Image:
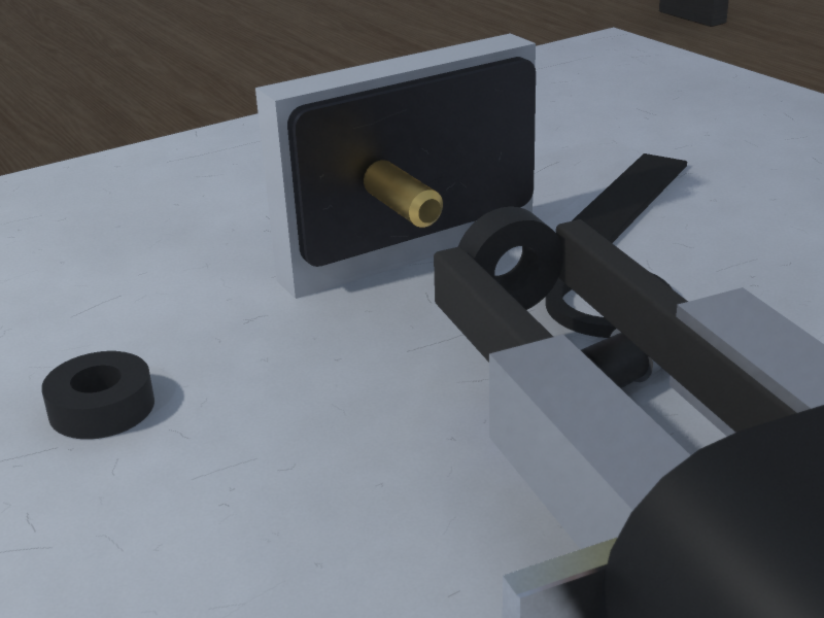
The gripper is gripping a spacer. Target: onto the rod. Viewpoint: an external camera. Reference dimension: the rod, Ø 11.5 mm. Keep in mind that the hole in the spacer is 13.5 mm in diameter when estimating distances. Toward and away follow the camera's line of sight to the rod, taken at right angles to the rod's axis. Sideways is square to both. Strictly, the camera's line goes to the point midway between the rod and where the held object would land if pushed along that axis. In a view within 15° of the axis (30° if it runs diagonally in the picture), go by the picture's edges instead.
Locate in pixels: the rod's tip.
(429, 211)
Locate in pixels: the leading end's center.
(500, 253)
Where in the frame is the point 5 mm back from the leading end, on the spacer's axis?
(508, 261)
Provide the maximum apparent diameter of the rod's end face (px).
26
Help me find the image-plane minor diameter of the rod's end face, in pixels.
20
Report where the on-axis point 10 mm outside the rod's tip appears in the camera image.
(448, 223)
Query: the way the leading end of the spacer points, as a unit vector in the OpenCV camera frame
[-0.39, -0.45, 0.80]
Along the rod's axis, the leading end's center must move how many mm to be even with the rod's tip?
24 mm
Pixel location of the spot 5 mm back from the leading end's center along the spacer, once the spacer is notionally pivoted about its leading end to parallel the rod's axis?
(511, 260)
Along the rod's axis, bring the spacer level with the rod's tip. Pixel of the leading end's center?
(453, 222)
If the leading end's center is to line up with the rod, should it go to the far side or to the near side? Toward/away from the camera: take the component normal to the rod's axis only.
Near side
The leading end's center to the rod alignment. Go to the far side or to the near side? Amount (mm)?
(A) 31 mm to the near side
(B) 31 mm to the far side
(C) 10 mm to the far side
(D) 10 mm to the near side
D
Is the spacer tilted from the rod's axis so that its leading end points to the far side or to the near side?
Far side
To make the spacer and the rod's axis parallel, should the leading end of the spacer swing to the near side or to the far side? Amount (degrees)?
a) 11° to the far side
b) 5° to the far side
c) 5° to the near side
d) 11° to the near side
c
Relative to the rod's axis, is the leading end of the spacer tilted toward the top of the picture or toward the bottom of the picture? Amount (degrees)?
5° up
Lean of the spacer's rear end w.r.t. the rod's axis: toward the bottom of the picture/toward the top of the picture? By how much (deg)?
5° down
